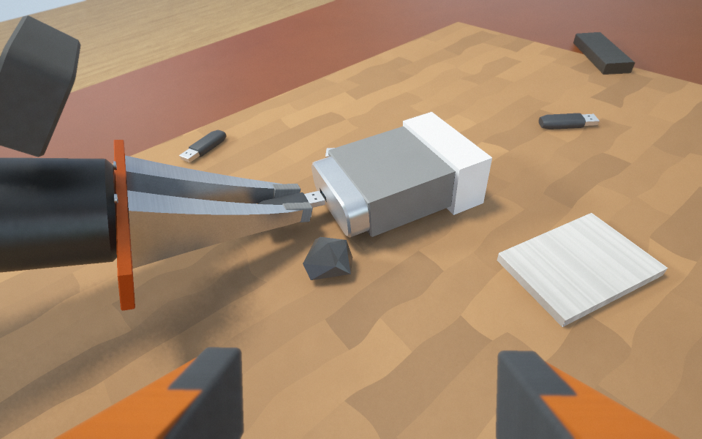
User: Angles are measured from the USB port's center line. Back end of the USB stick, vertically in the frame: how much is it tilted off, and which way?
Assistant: 6.4°, up
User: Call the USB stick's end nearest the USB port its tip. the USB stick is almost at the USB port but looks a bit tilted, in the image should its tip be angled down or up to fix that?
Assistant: its tip should be angled up.
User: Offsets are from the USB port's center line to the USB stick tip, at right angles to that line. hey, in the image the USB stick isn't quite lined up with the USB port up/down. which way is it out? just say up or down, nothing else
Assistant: down
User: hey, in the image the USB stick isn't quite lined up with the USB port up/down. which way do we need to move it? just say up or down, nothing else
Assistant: up
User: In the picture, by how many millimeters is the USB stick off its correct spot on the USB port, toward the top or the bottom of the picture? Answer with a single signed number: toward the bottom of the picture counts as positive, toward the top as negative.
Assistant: +2 mm
